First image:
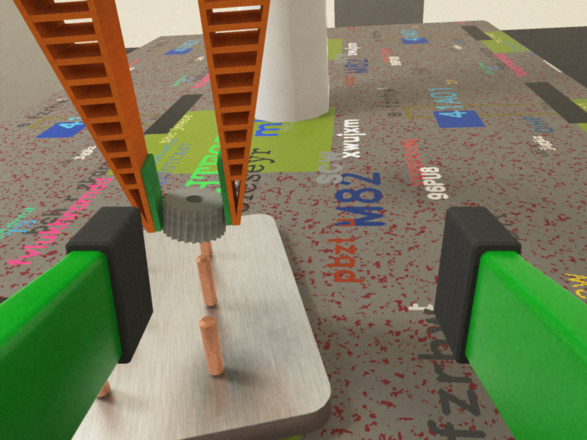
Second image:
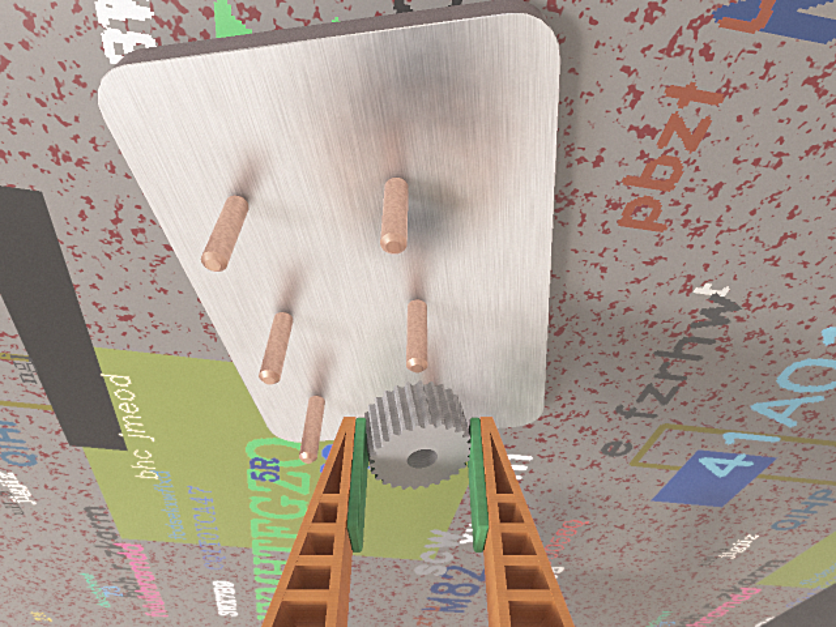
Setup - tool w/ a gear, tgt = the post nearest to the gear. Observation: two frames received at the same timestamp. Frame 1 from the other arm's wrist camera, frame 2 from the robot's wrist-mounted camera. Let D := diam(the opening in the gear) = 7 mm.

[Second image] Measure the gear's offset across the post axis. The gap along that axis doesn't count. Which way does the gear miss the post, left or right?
left
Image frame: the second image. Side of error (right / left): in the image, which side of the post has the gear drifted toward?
Left
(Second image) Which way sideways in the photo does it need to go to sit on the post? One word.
right
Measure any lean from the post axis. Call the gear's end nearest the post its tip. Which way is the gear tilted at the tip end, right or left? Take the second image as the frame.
Left
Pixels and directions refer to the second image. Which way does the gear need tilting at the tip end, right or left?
Right
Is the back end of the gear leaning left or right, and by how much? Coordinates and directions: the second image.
Right, 10°
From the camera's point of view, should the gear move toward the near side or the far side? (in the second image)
Toward the near side.
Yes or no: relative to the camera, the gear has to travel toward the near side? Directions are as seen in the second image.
Yes
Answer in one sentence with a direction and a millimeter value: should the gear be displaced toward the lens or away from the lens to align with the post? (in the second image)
It should be displaced 1.4 mm toward the lens.
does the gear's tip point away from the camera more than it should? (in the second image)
yes
